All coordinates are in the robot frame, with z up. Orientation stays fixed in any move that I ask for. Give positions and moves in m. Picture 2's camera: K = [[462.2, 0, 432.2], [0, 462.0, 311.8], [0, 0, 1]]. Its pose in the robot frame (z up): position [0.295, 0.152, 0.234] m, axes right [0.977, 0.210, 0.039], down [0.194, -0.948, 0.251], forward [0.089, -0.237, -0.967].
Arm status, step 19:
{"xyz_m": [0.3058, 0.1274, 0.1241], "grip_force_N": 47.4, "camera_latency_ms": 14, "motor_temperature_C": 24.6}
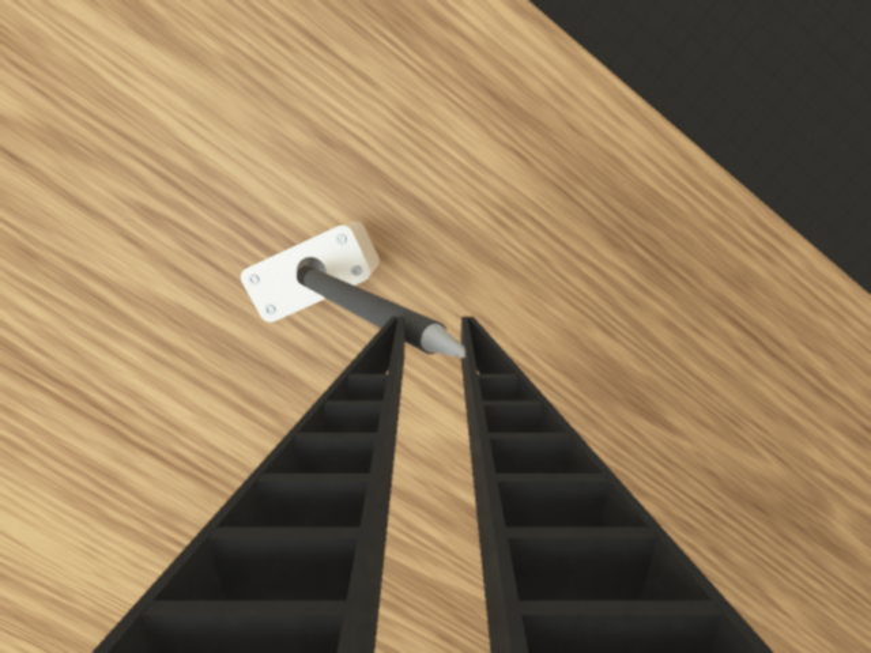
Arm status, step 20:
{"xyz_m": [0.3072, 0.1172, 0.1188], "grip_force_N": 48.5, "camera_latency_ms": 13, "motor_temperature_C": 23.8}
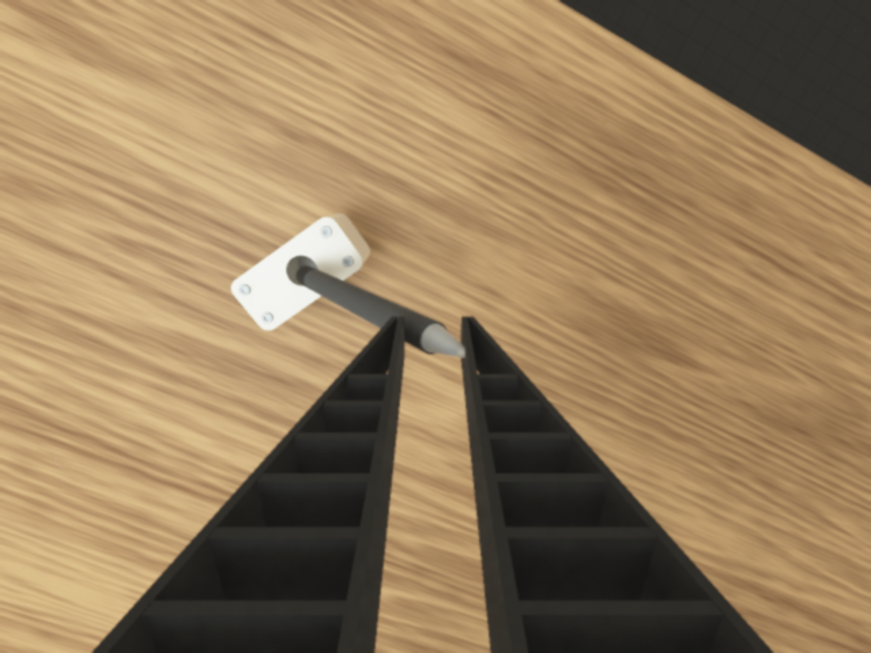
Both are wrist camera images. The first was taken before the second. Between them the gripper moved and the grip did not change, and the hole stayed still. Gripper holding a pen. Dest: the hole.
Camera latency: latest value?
13 ms
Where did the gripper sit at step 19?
[0.3058, 0.1274, 0.1241]
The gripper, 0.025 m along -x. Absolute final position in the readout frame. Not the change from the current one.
[0.2822, 0.1172, 0.1188]
